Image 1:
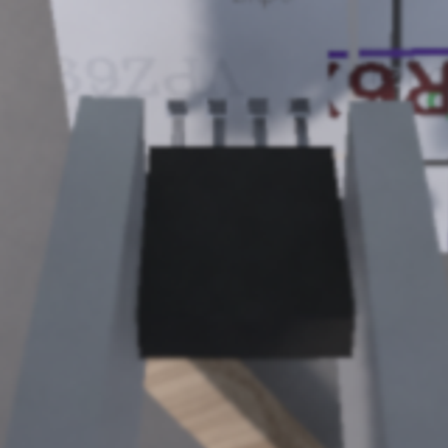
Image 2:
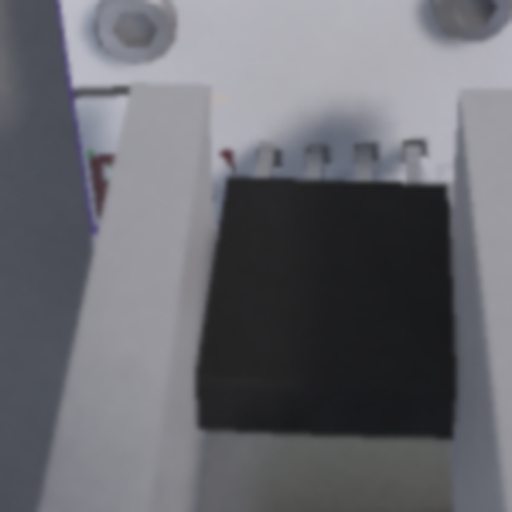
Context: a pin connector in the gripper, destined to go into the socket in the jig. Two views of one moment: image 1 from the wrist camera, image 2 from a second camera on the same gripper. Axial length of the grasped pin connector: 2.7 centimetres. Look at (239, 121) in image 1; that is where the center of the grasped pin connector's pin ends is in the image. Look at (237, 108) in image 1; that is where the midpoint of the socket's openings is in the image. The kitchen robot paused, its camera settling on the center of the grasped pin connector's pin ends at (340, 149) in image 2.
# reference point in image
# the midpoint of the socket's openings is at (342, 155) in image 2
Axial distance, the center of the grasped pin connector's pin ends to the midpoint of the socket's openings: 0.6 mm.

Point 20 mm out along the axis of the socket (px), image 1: (220, 267)
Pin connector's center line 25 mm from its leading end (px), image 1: (245, 319)
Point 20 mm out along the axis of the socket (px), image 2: (358, 326)
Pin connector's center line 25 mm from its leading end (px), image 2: (326, 388)
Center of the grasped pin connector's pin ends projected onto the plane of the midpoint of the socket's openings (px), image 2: (340, 144)
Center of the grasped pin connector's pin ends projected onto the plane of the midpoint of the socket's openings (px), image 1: (239, 116)
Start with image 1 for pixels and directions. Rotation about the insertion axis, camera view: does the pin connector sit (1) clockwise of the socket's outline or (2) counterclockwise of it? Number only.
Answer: 1
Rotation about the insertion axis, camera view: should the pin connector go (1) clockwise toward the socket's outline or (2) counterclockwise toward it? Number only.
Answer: 2
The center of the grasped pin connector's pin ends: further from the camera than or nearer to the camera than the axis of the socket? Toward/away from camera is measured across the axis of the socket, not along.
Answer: Further
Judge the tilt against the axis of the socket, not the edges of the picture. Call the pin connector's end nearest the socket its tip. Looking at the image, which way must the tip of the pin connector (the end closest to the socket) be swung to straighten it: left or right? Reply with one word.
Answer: right
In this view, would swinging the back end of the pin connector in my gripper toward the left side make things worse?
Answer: No
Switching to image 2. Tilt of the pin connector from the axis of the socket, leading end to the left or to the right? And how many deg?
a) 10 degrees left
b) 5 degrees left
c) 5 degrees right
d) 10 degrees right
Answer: c
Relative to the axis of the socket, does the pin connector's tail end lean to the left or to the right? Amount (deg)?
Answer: Left, 5 degrees
